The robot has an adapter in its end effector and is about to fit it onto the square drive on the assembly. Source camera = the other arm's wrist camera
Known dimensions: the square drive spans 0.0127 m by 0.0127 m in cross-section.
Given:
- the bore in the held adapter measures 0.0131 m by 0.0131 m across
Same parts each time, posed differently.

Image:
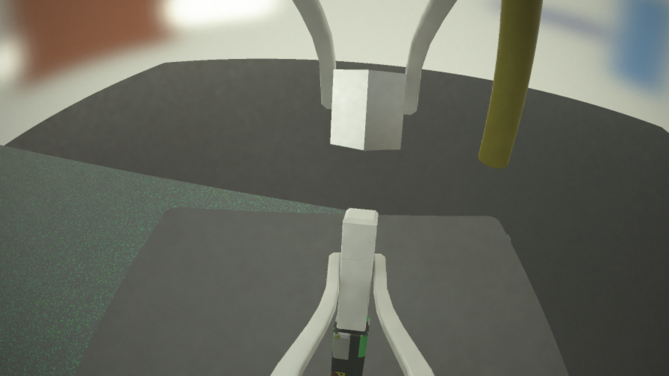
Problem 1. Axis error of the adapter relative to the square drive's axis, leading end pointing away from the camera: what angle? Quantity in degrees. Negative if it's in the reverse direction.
0

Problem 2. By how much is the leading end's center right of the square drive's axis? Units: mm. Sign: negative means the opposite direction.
0.0

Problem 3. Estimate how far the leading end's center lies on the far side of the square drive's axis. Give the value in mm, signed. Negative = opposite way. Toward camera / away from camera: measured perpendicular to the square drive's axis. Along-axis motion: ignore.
0.0

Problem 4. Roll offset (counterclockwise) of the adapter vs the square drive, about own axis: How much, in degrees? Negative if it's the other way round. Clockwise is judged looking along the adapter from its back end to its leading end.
0

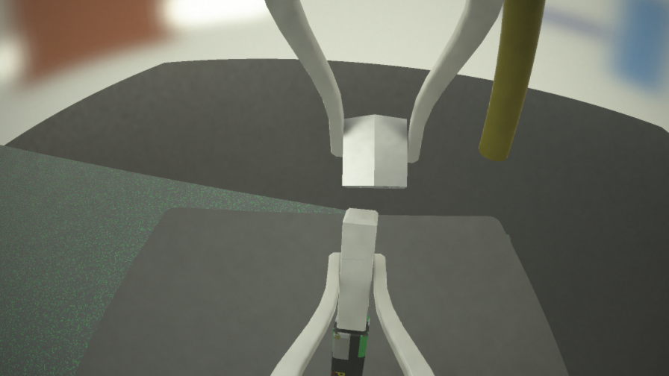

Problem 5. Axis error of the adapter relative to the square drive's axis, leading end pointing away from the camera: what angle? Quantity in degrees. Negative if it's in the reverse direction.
-19

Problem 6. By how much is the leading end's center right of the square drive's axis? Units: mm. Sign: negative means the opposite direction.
+4.3

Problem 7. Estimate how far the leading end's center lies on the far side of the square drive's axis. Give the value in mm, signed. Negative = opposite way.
+5.4

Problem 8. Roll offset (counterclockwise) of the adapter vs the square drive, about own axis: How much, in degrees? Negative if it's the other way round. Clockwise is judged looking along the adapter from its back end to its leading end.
0

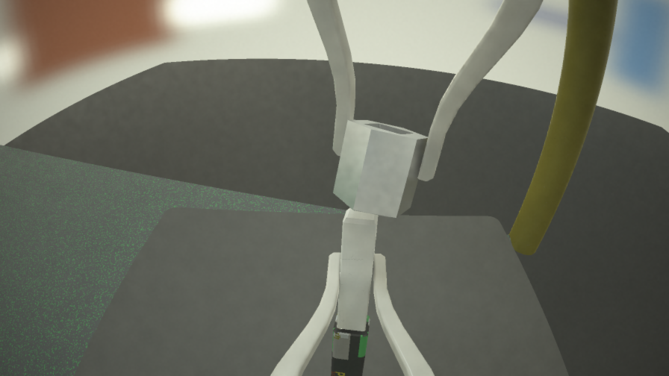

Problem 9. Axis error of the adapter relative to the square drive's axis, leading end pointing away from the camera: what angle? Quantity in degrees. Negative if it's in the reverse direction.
0

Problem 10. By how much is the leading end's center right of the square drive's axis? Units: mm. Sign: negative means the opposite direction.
+3.5

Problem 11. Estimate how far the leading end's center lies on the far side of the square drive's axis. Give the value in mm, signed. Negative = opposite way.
-9.6

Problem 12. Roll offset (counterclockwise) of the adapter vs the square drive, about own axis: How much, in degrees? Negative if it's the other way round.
-23

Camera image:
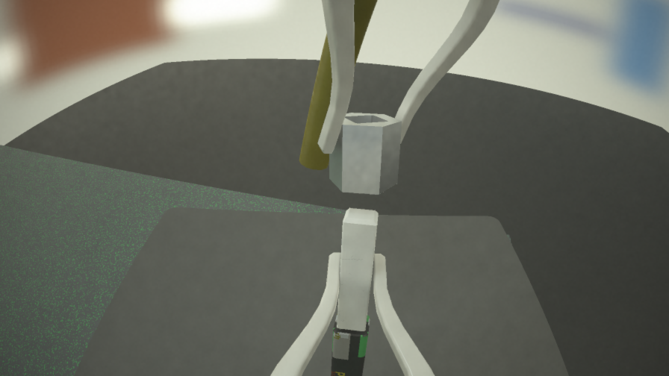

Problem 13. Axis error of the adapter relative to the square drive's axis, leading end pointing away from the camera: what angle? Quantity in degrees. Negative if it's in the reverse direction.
+6

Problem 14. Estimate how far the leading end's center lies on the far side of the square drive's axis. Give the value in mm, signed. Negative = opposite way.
+10.1

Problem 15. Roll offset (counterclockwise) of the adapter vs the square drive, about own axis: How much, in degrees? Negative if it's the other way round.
+30

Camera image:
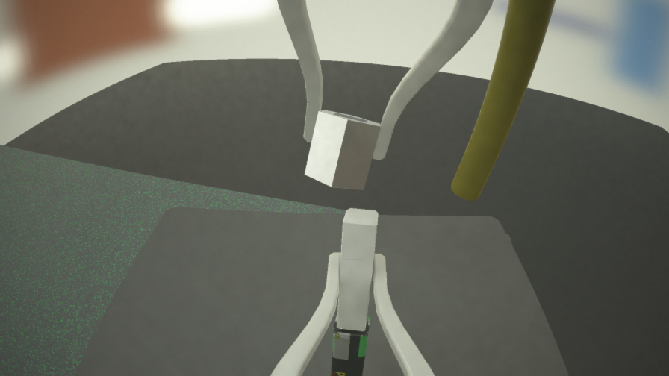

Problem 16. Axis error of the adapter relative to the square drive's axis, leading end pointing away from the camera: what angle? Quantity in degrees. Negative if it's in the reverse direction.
-1

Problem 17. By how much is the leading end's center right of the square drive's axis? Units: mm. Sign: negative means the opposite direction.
-10.7

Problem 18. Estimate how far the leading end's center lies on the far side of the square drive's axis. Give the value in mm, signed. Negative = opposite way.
+12.3

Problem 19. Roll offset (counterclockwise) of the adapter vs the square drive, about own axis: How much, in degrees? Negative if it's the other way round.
+1

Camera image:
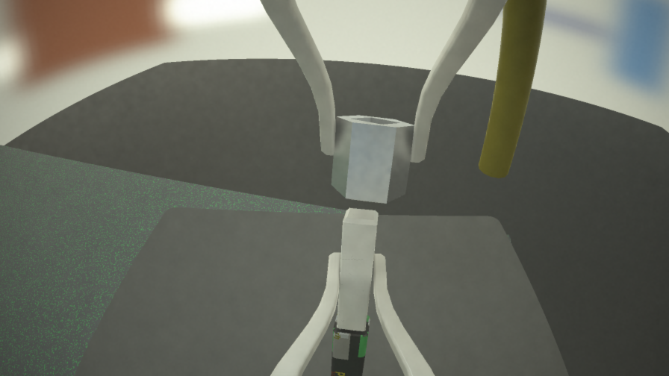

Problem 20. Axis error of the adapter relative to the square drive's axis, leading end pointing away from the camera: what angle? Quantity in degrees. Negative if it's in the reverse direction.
+1

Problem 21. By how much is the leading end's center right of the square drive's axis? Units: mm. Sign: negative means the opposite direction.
+1.8

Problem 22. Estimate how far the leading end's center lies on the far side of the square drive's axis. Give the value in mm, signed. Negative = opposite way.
-1.7

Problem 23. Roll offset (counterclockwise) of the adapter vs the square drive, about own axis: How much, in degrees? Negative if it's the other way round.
-30

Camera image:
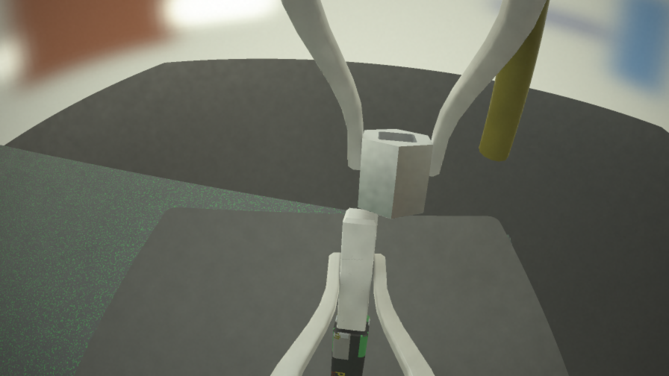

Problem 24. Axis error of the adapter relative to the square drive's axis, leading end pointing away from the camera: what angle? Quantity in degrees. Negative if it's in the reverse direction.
+4

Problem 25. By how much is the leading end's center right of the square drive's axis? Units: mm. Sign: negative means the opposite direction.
+10.5

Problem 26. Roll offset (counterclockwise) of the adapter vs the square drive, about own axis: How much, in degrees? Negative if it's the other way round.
+1

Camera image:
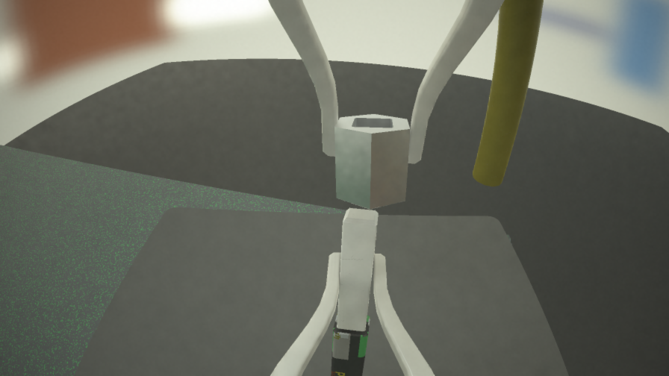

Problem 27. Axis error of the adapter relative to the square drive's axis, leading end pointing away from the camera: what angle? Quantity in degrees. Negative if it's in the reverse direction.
+8

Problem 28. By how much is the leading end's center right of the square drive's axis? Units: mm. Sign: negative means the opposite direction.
+3.0

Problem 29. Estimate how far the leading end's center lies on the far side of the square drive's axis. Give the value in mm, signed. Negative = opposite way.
-2.8

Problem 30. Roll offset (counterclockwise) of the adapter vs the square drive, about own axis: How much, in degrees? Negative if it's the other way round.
+1
